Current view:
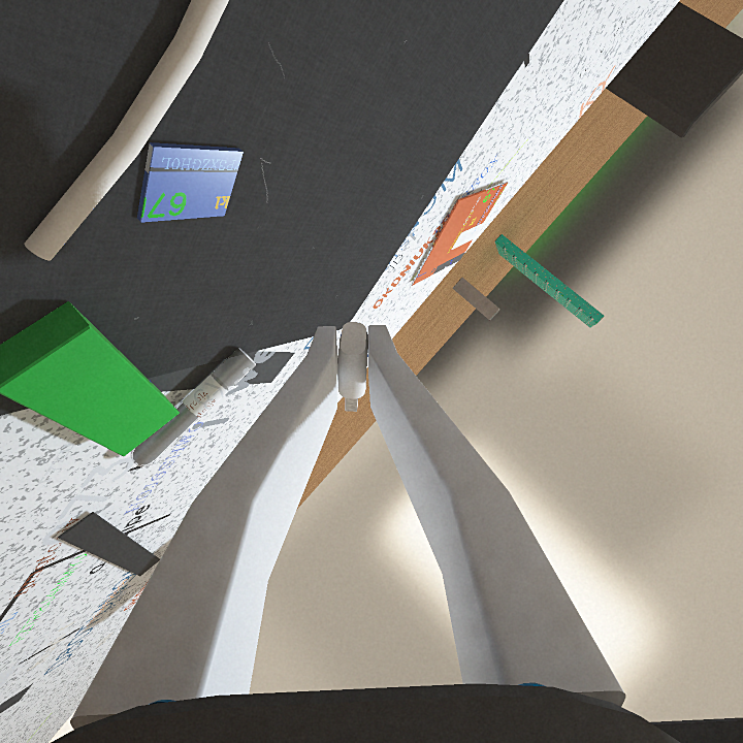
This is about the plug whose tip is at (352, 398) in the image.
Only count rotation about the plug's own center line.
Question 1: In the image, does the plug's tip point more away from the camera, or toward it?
away
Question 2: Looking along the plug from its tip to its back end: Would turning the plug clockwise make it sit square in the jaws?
yes
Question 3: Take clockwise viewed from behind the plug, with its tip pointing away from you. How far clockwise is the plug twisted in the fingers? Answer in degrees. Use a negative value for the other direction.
5
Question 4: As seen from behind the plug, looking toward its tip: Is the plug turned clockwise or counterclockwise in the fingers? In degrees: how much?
clockwise, 5°
